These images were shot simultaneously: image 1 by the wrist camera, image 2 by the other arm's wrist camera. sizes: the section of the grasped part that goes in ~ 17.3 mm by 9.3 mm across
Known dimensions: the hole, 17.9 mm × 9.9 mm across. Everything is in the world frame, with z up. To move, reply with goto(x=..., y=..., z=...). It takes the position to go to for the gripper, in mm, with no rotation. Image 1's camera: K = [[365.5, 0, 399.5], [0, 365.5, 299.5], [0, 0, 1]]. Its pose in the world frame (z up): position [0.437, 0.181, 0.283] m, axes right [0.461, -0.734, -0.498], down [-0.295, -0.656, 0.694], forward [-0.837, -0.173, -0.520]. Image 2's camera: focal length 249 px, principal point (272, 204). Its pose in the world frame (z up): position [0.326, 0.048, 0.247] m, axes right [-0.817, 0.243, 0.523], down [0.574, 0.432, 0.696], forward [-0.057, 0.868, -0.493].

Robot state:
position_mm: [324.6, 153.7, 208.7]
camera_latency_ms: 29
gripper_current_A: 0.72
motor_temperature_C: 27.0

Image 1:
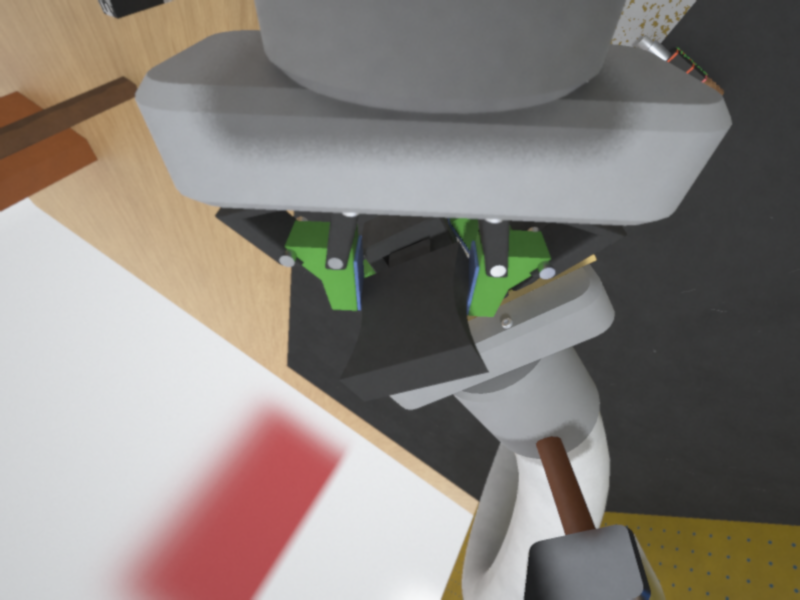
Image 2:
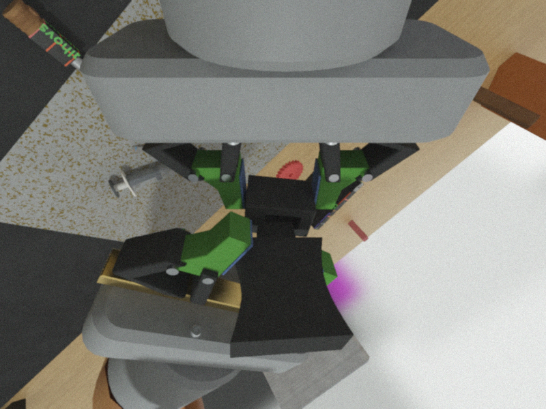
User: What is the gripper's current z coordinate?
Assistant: 208.7
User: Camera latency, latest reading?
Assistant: 29 ms
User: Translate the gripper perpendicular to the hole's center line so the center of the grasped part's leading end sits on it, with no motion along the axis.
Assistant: goto(x=320.7, y=153.6, z=210.7)
